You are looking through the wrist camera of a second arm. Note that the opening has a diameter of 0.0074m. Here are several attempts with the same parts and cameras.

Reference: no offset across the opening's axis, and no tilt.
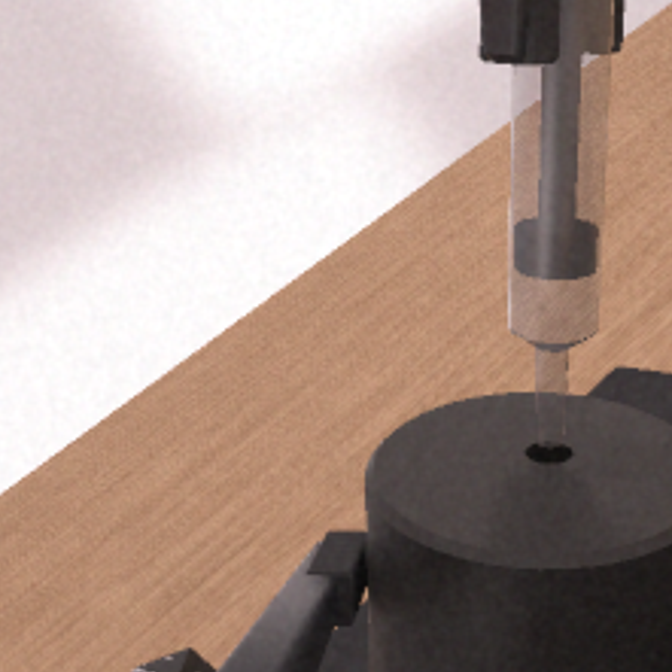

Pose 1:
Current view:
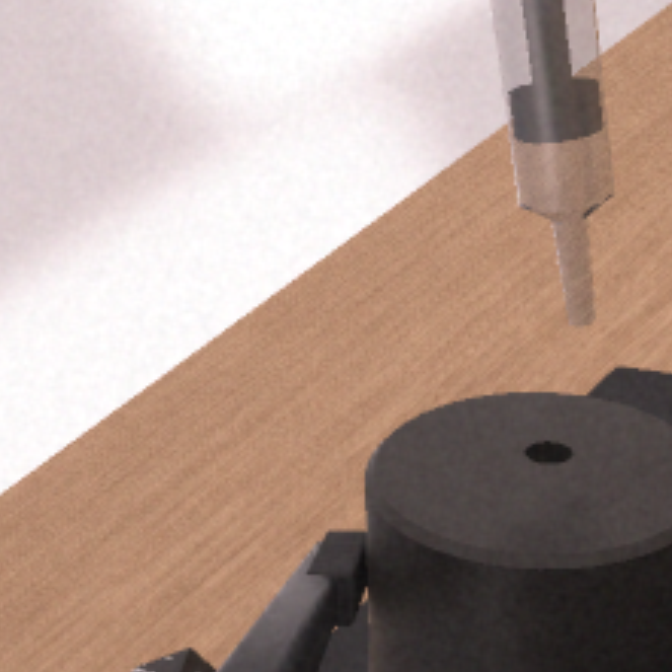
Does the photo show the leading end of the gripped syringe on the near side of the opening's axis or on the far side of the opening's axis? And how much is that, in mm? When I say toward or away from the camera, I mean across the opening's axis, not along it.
Near side, 2 mm
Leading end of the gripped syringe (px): [582, 320]
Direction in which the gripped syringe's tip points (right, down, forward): [0.12, 0.93, 0.35]

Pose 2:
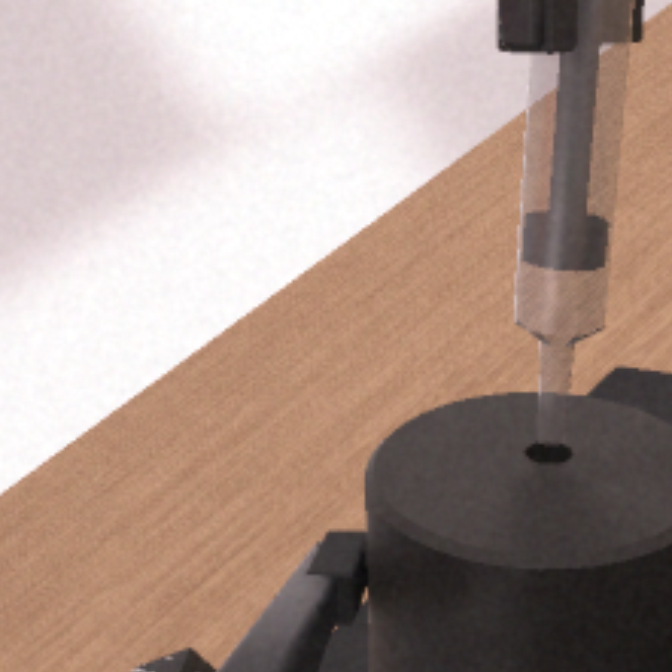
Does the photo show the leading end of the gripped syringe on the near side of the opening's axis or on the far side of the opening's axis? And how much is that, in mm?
Near side, 2 mm
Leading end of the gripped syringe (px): [549, 440]
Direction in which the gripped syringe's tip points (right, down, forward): [-0.07, 0.97, 0.25]

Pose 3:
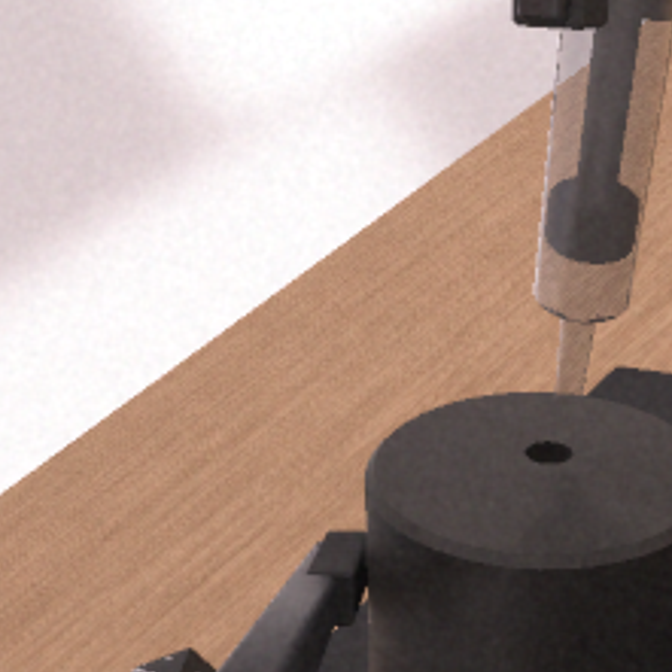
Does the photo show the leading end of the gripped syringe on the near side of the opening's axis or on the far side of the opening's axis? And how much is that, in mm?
Near side, 1 mm
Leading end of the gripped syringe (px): [568, 394]
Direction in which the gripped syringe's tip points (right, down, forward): [-0.09, 0.82, 0.57]

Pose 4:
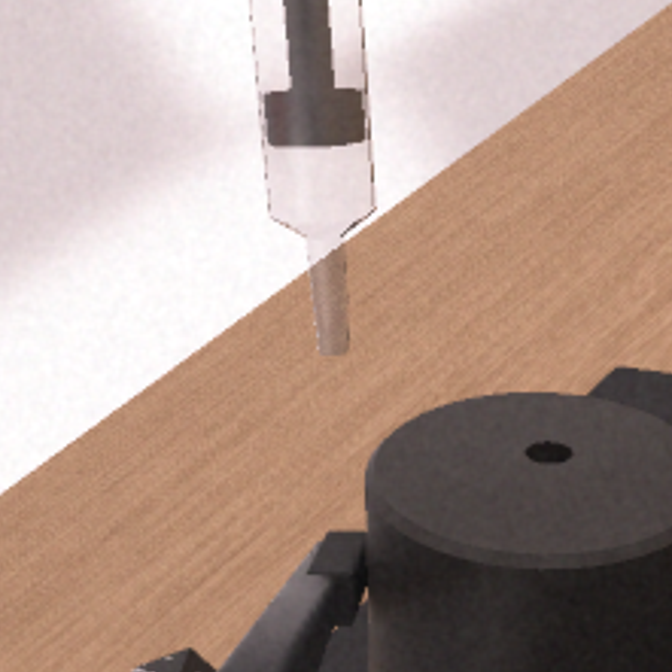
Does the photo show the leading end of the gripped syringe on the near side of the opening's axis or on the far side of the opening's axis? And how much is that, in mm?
Near side, 12 mm
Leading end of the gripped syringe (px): [334, 351]
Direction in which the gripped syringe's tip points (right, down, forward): [0.02, 0.97, 0.26]

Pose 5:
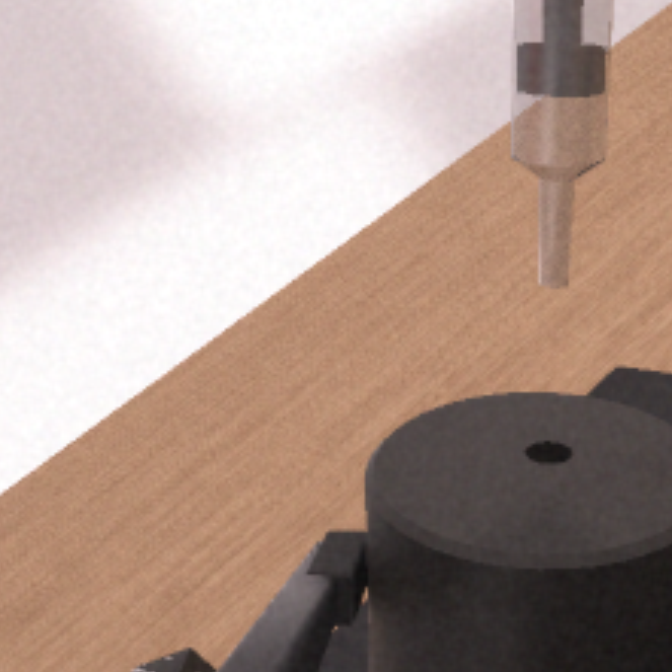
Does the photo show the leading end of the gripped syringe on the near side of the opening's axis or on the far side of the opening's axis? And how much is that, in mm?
0 mm
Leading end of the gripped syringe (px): [554, 284]
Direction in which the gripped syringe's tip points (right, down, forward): [-0.03, 0.95, 0.30]

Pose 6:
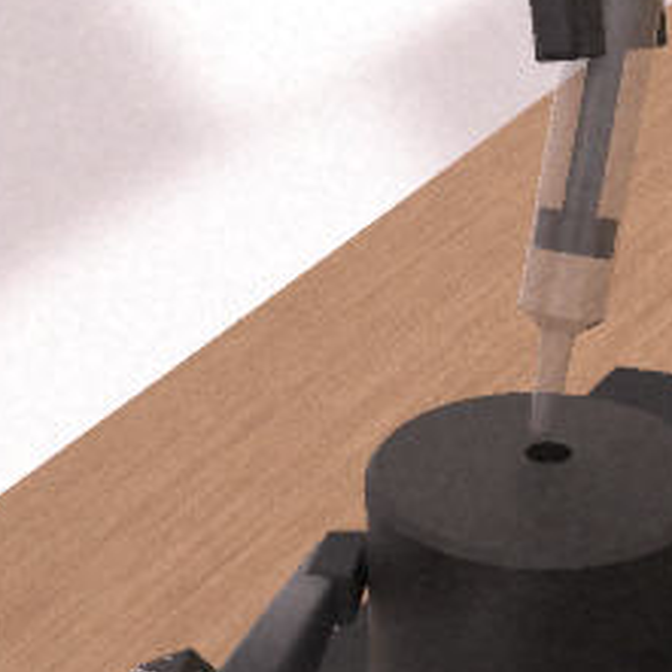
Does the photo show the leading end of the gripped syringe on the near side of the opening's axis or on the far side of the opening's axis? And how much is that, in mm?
0 mm
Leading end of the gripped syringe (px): [540, 433]
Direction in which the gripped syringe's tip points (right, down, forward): [-0.17, 0.98, 0.05]

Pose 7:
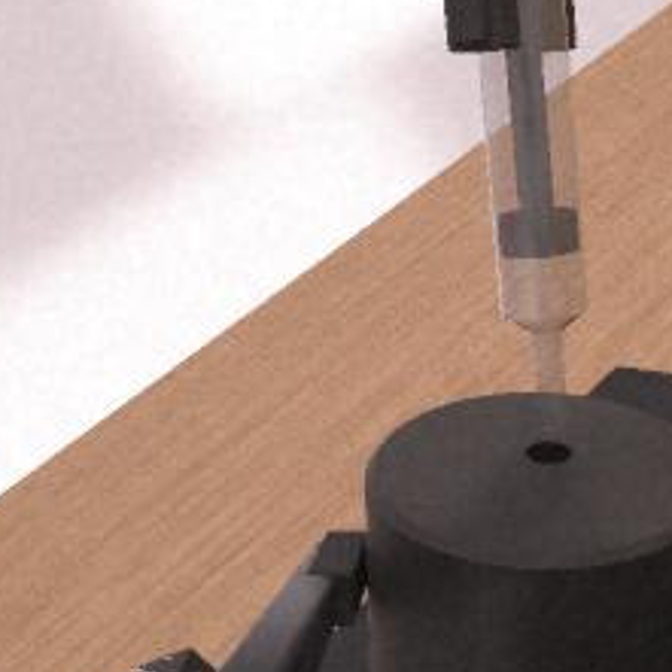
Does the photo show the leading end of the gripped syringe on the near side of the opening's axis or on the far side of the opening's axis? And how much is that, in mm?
Far side, 4 mm
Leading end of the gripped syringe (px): [555, 427]
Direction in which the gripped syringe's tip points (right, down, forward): [0.08, 0.98, 0.17]
